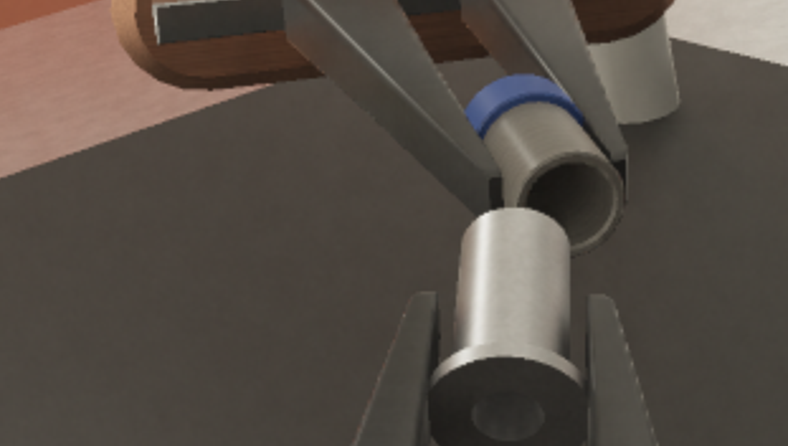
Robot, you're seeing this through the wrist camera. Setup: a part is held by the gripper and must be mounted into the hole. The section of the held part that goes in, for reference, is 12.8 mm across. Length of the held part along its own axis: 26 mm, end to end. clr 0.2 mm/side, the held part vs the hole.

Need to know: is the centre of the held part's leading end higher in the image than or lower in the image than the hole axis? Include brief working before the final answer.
Leading end at (515, 250), hole at (570, 206)
Gap along the axis ≈ 30.9 mm
Pushed straight in, it lands at (458, 150)
Its miss has a component of 66.7 px toward the top of the picture
Scale that way ≈ 6.52 px/mm
Offset = 66.7 / 6.52 = 10.2 mm
So: higher
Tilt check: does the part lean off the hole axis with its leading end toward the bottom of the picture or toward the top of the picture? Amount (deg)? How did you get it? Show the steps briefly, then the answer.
Leading end at (515, 250)
20 mm back along its center line: (509, 373)
If it were straight, that would be at (564, 334)
The difference has a component of 40.0 px toward the bottom of the picture
At about 8.25 px/mm, that's 40.0 / 8.25 = 4.8 mm
Its back end leans asin(4.8 / 20) = 14° that way, so its leading end points toward the top of the picture
So: 14° up
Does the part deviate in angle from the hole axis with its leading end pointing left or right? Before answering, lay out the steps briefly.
Leading end at (515, 250)
20 mm back along its center line: (509, 373)
If it were straight, that would be at (564, 334)
The difference has a component of 50.5 px left
At about 9.23 px/mm, that's 50.5 / 9.23 = 5.5 mm
Its back end leans asin(5.5 / 20) = 16° that way, so its leading end points right
So: right
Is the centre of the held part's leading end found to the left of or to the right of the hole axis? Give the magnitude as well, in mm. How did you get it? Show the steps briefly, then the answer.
Leading end at (515, 250), hole at (570, 206)
Gap along the axis ≈ 30.9 mm
Pushed straight in, it lands at (458, 150)
Its miss has a component of 113.6 px left
Scale that way ≈ 6.93 px/mm
Offset = 113.6 / 6.93 = 16.4 mm
So: 16.4 mm left
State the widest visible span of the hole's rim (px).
92
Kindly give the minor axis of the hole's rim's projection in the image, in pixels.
79
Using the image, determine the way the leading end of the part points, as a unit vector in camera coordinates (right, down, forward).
[0.05, -0.58, 0.81]
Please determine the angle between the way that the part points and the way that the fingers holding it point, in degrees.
0
